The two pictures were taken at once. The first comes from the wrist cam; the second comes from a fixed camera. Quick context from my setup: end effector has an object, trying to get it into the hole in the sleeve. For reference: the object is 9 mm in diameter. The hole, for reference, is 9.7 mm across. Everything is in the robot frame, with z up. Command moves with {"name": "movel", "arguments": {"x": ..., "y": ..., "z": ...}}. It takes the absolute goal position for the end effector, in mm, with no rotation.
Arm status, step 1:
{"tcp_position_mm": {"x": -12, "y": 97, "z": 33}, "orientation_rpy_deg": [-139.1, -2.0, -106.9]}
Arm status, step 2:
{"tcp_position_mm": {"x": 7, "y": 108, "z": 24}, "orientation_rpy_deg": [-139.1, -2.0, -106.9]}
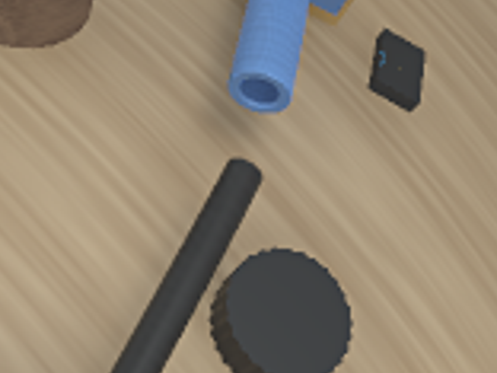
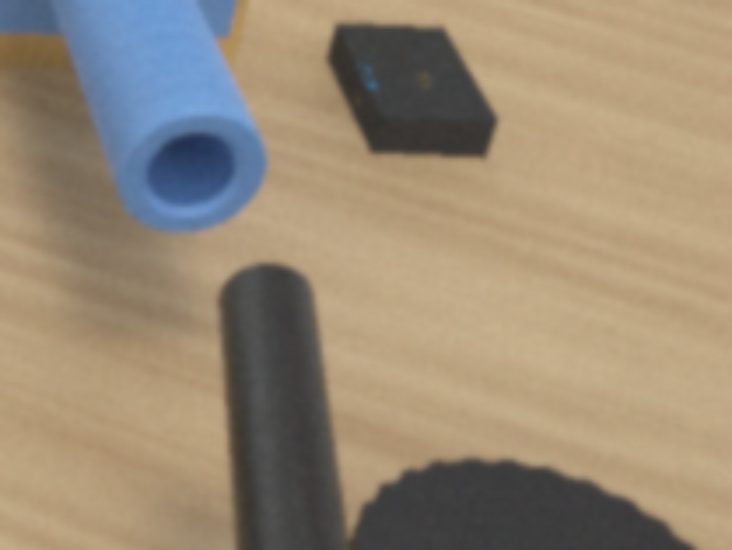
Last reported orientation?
[-139.1, -2.0, -106.9]
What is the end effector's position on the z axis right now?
24 mm
